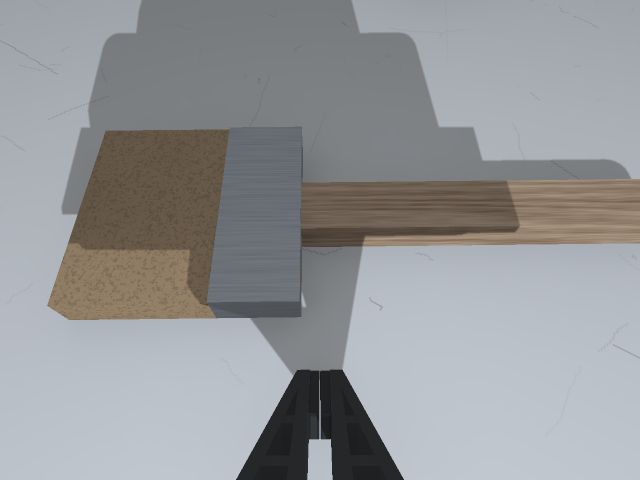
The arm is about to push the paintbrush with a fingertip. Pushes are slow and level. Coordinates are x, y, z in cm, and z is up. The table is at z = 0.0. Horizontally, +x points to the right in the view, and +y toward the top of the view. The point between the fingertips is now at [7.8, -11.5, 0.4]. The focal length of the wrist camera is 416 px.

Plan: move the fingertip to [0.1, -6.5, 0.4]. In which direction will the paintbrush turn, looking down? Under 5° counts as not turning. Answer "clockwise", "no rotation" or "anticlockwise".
clockwise

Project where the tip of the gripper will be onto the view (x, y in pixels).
[86, 228]

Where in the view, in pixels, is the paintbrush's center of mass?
[295, 214]

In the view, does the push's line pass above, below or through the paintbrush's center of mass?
Below it
